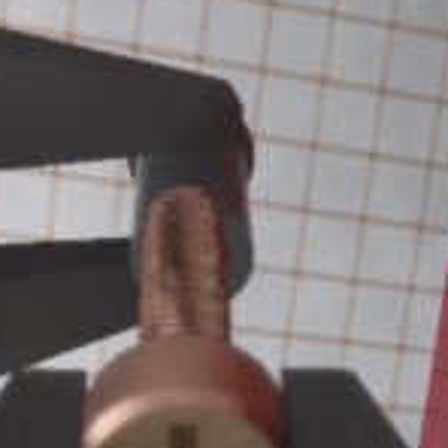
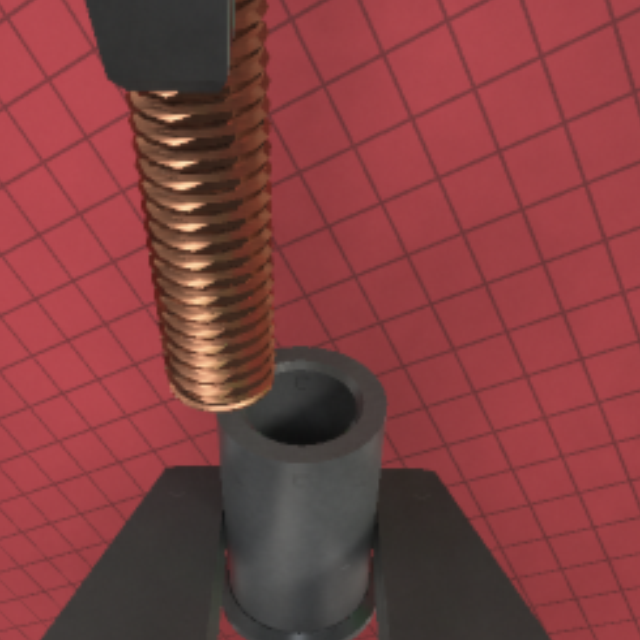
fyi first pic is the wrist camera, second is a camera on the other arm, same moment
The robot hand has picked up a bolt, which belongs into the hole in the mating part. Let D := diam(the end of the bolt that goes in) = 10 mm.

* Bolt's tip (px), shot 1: (185, 221)
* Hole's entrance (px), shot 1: (192, 259)
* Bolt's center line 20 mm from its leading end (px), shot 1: (184, 313)
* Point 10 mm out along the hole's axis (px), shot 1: (192, 302)
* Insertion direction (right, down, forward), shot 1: [-0.01, -0.65, 0.76]
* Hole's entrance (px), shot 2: (301, 401)
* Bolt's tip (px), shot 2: (221, 378)
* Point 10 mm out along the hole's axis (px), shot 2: (302, 314)
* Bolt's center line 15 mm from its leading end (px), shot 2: (209, 231)
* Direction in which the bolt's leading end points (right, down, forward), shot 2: [-0.01, 0.63, 0.78]
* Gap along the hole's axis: 3 mm
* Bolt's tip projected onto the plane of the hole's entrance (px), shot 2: (223, 406)
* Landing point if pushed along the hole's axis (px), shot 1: (185, 208)

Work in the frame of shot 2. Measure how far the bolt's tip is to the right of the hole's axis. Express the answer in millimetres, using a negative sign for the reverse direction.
-7

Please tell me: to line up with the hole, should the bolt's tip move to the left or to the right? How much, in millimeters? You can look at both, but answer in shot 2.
Right, 7 mm

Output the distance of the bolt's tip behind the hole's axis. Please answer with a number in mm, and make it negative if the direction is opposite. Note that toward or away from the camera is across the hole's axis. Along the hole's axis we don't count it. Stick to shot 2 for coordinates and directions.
0

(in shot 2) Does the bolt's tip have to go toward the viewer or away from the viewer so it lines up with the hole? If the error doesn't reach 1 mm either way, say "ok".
ok

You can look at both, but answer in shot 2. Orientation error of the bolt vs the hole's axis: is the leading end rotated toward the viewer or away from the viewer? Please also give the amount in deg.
0°
